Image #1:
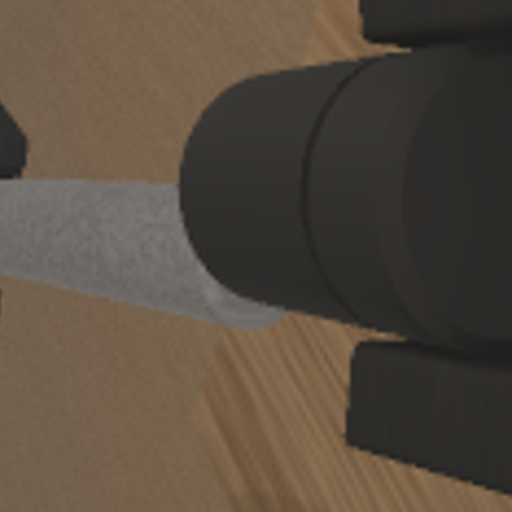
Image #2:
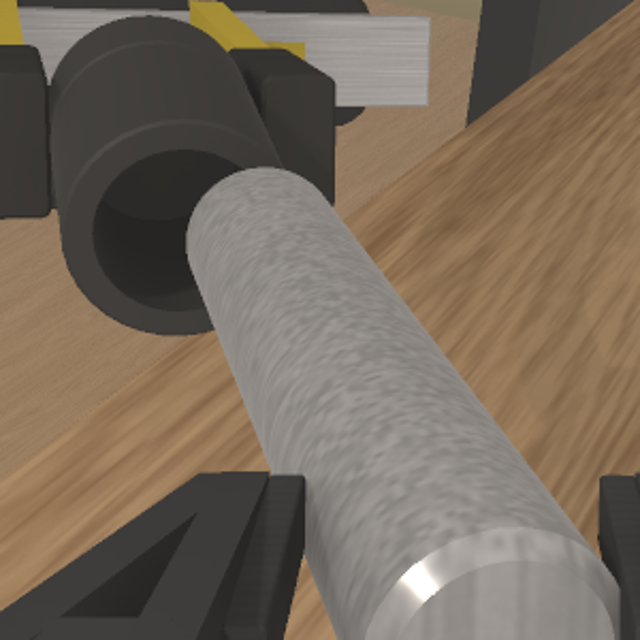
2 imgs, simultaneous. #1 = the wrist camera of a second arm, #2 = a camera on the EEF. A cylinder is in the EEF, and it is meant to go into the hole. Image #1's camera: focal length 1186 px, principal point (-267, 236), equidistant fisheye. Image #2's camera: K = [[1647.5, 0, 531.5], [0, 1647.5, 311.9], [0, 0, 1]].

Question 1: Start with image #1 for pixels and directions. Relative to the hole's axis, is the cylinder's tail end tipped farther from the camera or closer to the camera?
Closer

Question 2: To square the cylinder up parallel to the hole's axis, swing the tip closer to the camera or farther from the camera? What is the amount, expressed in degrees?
Closer, 8 degrees
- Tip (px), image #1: (262, 259)
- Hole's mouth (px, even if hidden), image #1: (279, 188)
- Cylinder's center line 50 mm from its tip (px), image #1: (67, 233)
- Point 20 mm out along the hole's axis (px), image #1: (203, 186)
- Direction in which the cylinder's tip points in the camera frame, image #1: [0.17, 0.06, -0.98]
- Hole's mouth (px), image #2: (183, 232)
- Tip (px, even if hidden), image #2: (261, 238)
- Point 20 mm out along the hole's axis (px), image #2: (206, 314)
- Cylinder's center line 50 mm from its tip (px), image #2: (357, 408)
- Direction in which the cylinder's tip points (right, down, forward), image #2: [-0.30, -0.31, 0.90]
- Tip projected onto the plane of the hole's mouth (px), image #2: (257, 227)
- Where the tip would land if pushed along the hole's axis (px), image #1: (274, 261)
